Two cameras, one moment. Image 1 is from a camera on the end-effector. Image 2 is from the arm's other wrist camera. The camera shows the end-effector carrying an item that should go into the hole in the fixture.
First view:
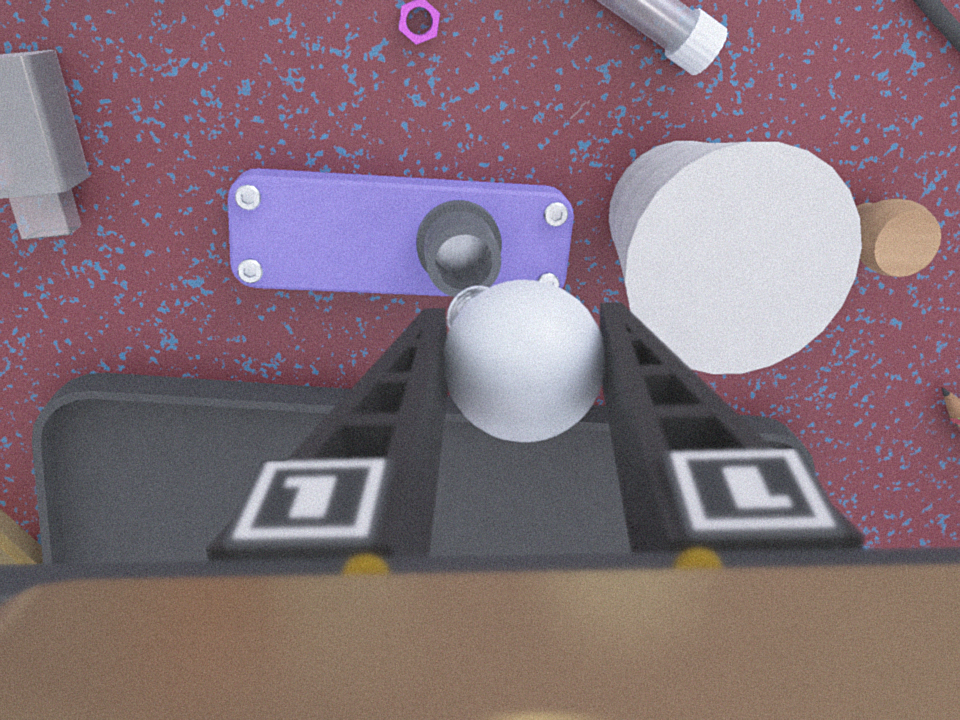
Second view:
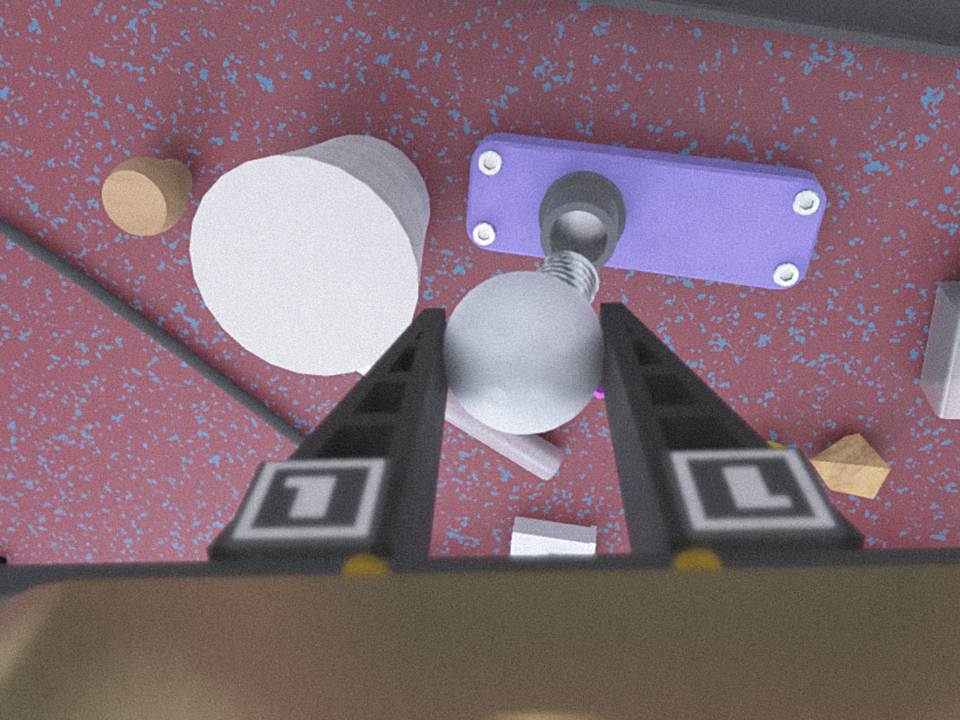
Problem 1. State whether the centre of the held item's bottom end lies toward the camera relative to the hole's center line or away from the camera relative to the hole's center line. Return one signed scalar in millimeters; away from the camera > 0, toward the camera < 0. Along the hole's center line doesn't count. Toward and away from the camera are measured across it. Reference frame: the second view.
-2.6
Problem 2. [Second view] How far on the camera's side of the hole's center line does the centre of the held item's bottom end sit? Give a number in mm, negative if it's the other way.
2.6
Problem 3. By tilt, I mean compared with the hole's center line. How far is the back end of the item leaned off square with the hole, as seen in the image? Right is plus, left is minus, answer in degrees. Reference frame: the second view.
-11°
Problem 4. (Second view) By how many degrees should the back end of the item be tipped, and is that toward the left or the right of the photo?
11°, toward the right.
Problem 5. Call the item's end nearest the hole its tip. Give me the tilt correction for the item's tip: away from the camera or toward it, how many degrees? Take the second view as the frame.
Away from the camera, 5°
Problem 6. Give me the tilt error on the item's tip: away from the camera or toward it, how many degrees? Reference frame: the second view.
Toward the camera, 5°
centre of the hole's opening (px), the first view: (464, 262)
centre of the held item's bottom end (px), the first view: (475, 314)
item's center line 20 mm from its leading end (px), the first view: (504, 341)
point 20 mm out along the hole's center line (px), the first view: (471, 288)
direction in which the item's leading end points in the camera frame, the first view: [-0.29, -0.32, 0.90]
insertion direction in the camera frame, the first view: [-0.10, -0.40, 0.91]
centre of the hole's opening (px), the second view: (578, 239)
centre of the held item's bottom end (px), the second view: (569, 277)
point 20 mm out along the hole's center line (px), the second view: (572, 270)
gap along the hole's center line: 30.3 mm
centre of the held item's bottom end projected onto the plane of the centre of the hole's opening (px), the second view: (578, 229)
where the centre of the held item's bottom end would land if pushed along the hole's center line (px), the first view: (464, 272)
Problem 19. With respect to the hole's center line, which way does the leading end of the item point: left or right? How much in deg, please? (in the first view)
12° left
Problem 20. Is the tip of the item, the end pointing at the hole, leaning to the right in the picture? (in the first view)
No
